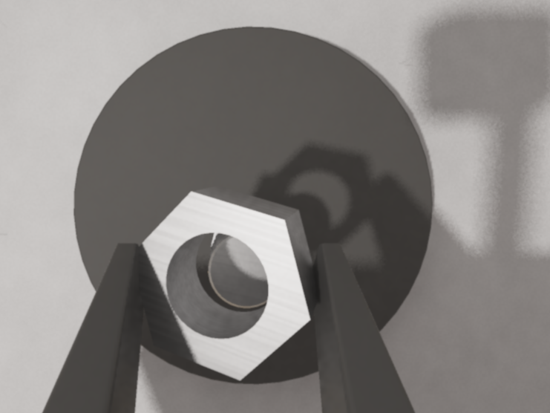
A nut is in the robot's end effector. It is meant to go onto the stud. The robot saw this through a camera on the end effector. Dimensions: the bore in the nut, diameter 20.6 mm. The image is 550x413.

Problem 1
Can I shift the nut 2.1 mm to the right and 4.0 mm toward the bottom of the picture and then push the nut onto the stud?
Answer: Not yet. Tilt the nut's rear end 17° to the right, pivoting on its leading end. Then make that move, and guide it straight on.
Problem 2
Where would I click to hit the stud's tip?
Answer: (246, 270)
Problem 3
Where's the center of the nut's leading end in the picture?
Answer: (239, 266)
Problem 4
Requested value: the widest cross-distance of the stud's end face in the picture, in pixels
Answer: 72 px
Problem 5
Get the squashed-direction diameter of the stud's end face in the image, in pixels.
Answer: 71 px
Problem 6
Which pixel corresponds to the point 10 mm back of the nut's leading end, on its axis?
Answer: (226, 277)
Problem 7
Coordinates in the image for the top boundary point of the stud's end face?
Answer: (246, 234)
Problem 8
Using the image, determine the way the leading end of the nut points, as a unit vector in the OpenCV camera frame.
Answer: [0.29, -0.08, 0.95]
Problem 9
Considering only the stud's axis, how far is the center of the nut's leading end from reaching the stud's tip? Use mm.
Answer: Hard to tell from nearly end-on: about 4 to 18 mm. A side view would help.
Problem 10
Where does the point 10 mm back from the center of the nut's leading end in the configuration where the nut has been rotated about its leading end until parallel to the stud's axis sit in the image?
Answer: (240, 276)
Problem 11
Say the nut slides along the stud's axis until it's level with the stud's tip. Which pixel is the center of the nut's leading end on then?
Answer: (238, 254)
